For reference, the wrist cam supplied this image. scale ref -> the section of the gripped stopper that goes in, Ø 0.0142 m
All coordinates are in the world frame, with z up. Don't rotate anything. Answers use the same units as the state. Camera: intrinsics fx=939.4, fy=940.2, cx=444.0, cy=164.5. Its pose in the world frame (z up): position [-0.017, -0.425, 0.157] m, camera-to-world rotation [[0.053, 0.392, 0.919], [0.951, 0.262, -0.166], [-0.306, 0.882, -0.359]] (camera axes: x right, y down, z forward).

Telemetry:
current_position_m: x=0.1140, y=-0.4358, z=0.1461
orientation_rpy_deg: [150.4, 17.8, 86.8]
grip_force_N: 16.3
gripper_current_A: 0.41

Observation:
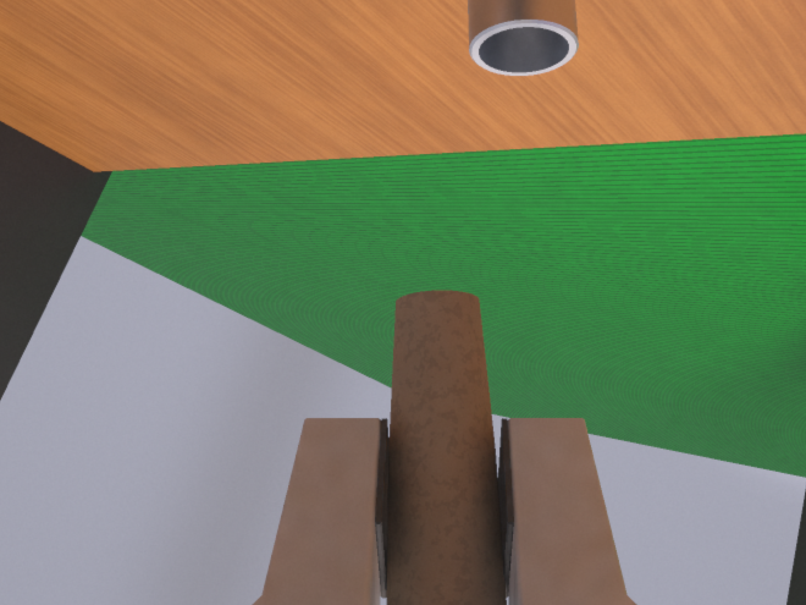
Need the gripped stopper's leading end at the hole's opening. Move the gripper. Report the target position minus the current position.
x=0.0019, y=0.0003, z=-0.0431
